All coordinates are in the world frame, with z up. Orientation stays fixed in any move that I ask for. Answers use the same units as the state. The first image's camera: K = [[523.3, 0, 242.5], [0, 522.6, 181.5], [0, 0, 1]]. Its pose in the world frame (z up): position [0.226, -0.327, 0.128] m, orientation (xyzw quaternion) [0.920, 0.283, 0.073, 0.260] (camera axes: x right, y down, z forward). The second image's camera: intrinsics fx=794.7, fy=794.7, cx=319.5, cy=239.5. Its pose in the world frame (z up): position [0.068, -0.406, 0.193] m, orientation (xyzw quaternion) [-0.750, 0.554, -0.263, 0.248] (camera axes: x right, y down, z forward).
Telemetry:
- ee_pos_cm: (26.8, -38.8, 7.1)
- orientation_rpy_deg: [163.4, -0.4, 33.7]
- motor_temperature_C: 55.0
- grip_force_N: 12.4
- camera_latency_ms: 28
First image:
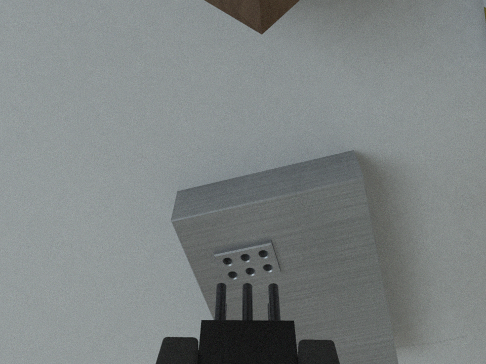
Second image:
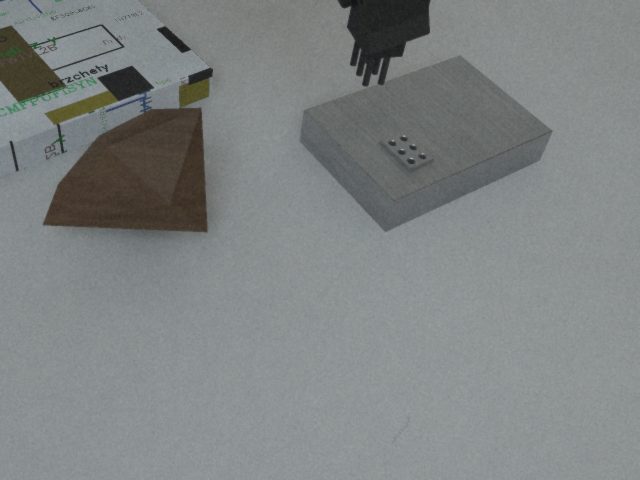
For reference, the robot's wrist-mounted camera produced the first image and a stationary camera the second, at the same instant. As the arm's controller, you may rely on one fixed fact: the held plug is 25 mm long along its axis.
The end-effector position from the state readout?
(26.8, -38.8, 7.1)
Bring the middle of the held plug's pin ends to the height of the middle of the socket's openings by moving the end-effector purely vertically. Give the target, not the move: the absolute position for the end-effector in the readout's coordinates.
(26.8, -38.8, 3.7)
